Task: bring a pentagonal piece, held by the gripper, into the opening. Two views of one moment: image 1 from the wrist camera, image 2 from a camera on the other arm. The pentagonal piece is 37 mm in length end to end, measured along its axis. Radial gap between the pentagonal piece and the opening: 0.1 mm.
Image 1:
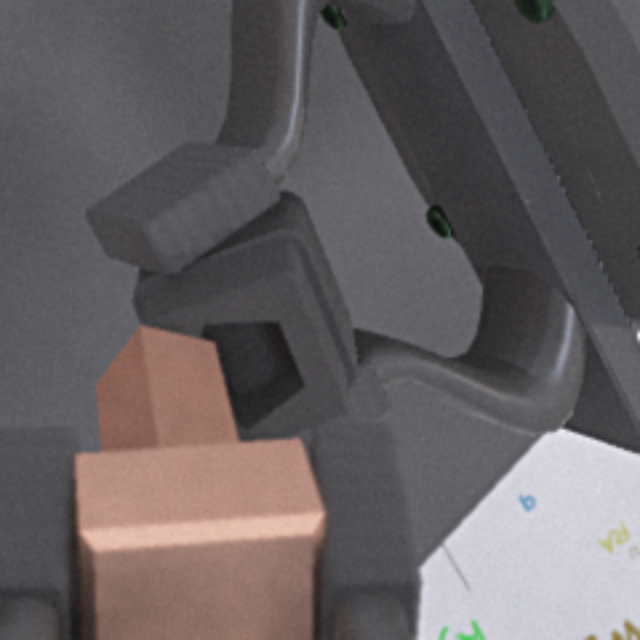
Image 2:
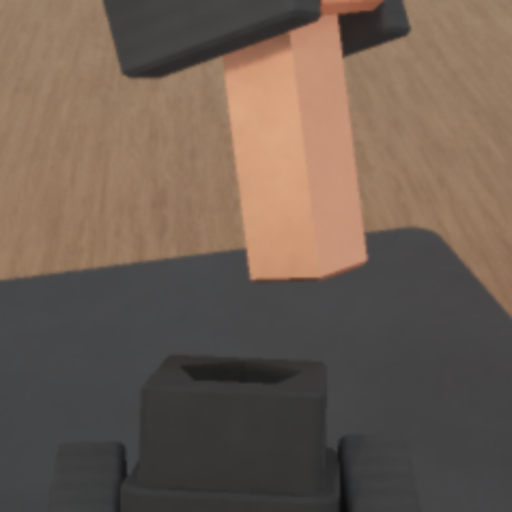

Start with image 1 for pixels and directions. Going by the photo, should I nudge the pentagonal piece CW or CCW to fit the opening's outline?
Nudge it 21° CCW.

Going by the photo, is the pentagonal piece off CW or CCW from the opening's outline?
It's off 21° CW.

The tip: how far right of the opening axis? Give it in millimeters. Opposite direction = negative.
-8

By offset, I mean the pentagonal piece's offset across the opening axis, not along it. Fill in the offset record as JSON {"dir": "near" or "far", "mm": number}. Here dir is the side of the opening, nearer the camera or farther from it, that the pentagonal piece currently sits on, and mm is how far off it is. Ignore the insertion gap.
{"dir": "near", "mm": 2}

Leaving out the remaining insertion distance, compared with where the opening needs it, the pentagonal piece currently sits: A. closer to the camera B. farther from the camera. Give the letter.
A

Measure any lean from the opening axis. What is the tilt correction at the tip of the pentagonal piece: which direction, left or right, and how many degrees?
Right, 9°

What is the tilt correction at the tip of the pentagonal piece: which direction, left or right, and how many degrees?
Right, 9°

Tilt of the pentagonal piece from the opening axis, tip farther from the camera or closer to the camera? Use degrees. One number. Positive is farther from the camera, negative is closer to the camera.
-5

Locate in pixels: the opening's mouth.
(244, 371)

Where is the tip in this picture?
(161, 378)

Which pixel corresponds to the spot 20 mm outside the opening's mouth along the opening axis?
(241, 461)

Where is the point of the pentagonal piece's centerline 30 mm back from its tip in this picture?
(194, 572)

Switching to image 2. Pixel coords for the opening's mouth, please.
(239, 372)

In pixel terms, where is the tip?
(305, 271)

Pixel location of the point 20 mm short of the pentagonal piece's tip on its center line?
(281, 76)

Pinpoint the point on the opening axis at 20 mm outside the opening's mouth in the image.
(246, 165)

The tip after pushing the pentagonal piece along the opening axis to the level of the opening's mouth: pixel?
(302, 363)

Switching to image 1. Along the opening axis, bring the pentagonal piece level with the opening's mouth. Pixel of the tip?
(167, 340)
